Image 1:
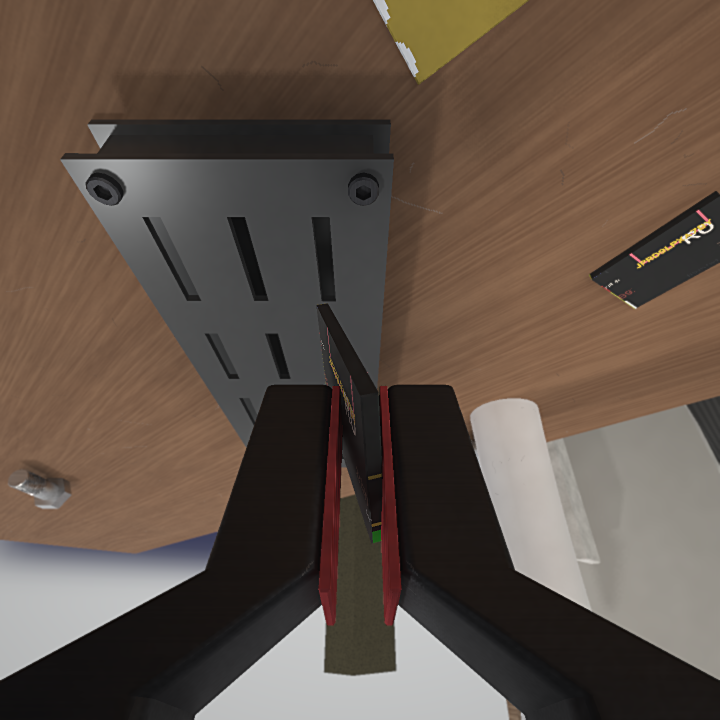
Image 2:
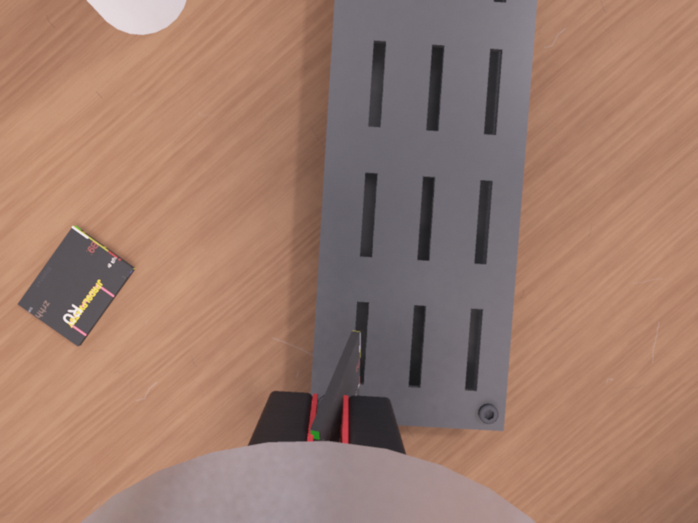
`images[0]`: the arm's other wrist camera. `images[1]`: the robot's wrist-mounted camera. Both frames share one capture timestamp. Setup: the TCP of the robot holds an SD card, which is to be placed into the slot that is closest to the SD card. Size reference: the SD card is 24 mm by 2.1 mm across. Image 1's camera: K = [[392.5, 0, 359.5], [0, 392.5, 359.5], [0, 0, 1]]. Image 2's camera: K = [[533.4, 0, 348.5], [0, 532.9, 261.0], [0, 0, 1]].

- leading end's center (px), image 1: (328, 362)
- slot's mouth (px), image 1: (325, 264)
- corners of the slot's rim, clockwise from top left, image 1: (311, 217), (329, 217), (335, 301), (321, 301)
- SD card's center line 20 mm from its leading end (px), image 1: (352, 421)
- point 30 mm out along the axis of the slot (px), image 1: (317, 372)
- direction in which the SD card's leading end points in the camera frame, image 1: [-0.25, -0.43, 0.87]
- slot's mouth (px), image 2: (360, 343)
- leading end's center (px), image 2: (356, 367)
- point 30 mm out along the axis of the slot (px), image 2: (364, 367)
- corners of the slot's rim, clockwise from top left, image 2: (356, 301), (369, 302), (363, 384), (351, 383)
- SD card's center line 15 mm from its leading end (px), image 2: (339, 410)
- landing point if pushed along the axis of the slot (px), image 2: (353, 344)
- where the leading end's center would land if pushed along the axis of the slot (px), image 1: (334, 261)
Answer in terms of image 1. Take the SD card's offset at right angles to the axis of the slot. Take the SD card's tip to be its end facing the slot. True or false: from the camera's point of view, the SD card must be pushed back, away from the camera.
True
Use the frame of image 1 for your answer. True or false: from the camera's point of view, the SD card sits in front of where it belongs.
True
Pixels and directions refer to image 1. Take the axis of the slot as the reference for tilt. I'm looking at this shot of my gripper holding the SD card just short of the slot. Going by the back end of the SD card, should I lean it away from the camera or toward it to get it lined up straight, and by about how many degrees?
Away from the camera, 31°
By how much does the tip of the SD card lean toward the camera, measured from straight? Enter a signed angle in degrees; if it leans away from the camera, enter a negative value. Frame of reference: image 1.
-31°
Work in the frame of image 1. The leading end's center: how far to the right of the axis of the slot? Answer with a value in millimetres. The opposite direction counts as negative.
+2.1
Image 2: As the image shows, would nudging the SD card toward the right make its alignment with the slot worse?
No
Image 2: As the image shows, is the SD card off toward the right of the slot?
No
